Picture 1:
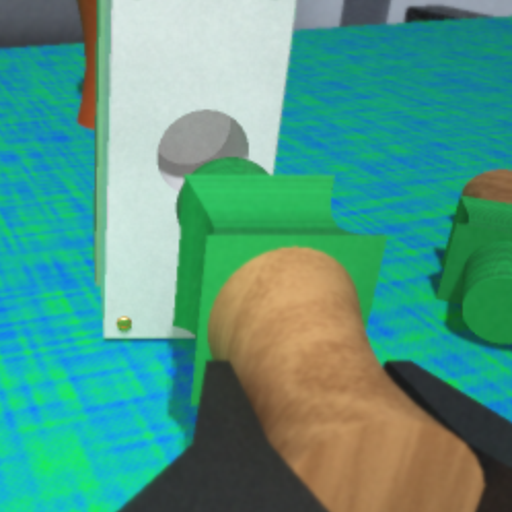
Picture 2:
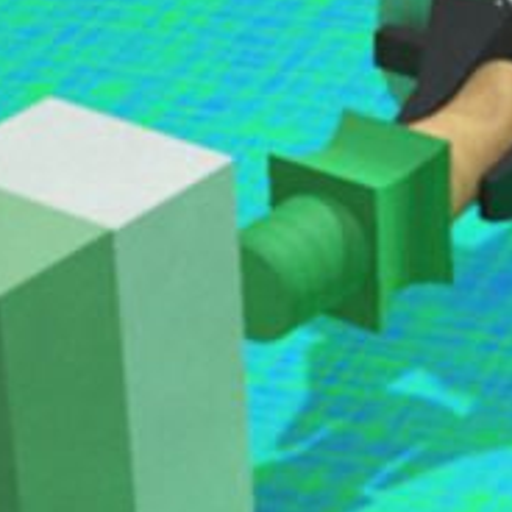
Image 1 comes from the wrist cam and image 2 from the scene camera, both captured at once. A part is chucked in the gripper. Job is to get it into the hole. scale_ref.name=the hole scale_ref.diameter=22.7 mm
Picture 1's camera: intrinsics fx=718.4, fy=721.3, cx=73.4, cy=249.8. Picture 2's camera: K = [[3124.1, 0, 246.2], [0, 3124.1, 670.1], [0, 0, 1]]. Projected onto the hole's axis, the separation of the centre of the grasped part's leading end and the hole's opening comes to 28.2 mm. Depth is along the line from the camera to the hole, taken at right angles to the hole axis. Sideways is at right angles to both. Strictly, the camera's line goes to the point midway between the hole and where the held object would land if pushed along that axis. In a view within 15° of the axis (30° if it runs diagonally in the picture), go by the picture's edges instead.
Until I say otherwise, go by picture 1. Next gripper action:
Move the part 0.6 mm towards the camera. Then guide it straight in.
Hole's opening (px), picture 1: (202, 154)
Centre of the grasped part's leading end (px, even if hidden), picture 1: (225, 202)
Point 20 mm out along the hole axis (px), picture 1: (217, 185)
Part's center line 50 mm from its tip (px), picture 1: (288, 338)
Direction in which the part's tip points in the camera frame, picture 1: [0.00, -0.46, 0.89]
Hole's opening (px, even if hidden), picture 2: (148, 355)
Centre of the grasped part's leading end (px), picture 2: (246, 293)
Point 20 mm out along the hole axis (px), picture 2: (219, 310)
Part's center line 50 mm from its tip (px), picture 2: (408, 189)
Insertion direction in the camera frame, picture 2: [-0.63, 0.48, -0.61]
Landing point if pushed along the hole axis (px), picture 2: (147, 357)
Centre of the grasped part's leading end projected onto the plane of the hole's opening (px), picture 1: (204, 156)
